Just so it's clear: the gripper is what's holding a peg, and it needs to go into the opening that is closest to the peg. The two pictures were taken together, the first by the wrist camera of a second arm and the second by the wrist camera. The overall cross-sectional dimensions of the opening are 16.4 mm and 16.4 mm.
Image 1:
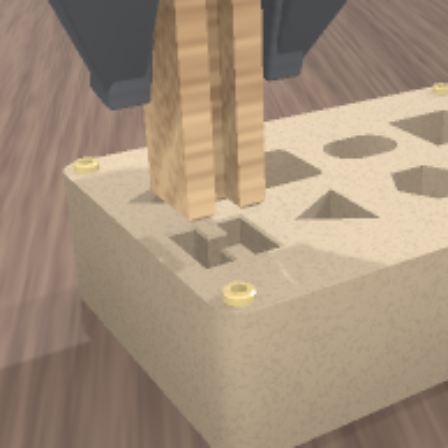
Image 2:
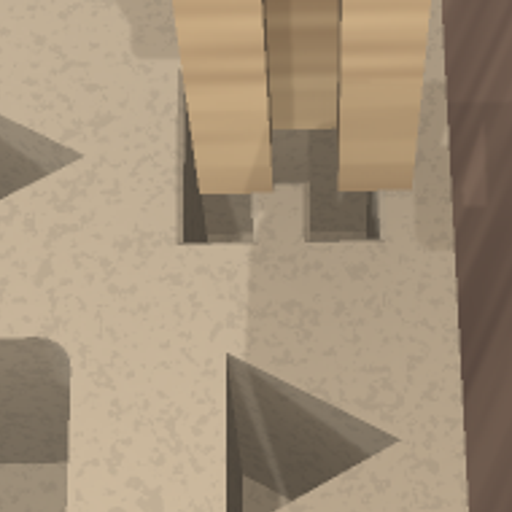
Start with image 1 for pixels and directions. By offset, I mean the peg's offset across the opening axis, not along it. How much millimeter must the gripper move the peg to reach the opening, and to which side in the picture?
2.8 mm to the right
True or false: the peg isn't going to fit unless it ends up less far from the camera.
True
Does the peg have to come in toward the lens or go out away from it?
in
